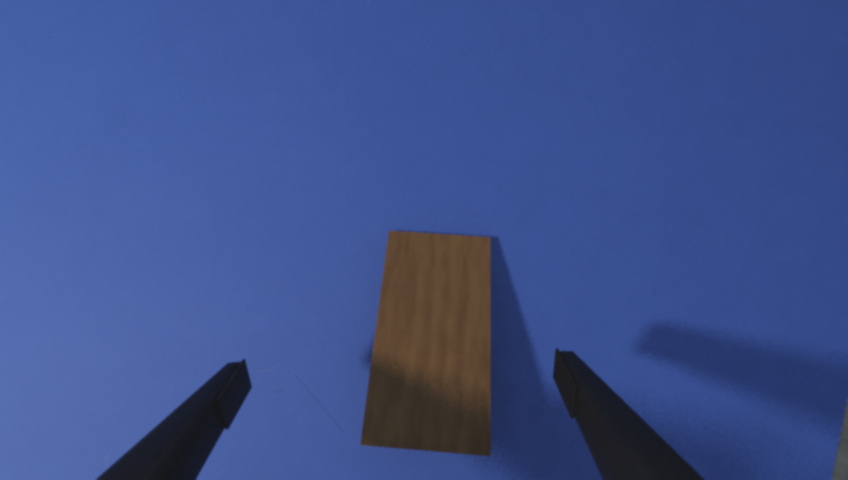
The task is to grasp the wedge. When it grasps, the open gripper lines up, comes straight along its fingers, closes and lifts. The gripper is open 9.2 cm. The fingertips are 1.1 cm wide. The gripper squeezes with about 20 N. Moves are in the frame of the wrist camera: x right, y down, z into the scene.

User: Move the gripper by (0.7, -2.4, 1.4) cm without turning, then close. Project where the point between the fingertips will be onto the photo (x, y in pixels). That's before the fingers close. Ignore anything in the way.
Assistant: (424, 284)

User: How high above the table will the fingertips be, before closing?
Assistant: 2.4 cm

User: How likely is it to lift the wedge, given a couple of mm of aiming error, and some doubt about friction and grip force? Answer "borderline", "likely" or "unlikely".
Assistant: unlikely

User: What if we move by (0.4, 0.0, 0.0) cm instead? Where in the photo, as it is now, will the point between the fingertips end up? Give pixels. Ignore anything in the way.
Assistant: (413, 367)

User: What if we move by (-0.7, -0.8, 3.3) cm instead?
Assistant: (386, 320)

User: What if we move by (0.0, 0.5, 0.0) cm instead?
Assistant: (400, 385)
